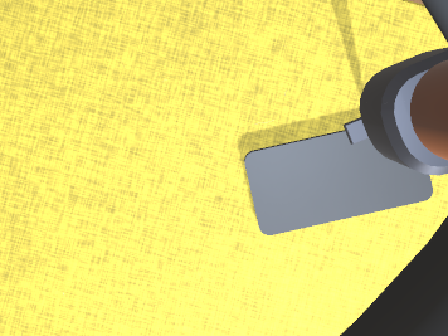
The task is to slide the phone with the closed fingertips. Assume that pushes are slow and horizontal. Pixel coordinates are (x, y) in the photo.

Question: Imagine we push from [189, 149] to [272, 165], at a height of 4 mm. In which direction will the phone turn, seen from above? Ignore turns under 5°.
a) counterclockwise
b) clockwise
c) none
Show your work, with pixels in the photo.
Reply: In the photo, it goes mostly right.
The center of mass is at [337, 175].
The push's line passes through the center of mass.
Pushing right, through the center of mass, slides it with almost no turn.
Answer: c
